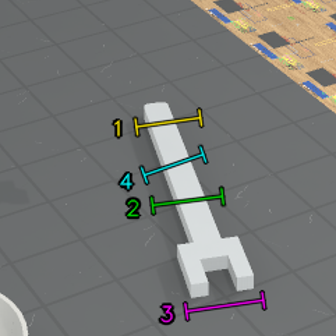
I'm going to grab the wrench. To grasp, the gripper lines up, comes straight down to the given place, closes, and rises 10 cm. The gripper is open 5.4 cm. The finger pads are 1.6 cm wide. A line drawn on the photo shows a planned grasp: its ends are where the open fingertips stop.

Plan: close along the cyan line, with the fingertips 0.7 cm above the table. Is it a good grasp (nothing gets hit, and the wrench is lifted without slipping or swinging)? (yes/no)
no
